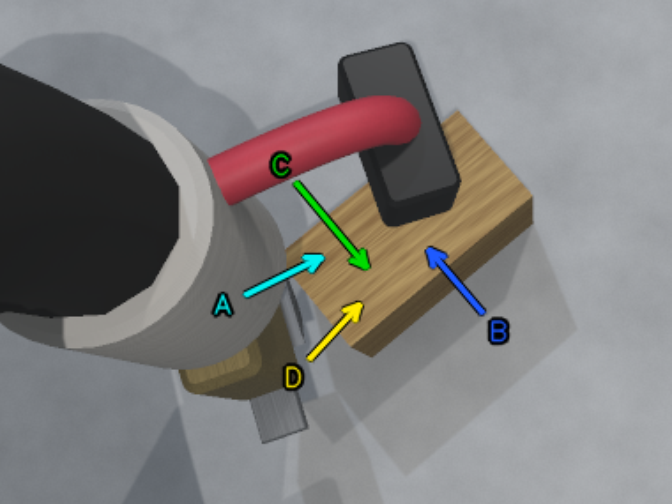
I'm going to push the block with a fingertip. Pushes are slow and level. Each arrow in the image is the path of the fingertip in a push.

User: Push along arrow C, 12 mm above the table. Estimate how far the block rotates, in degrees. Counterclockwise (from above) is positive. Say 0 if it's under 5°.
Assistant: 35
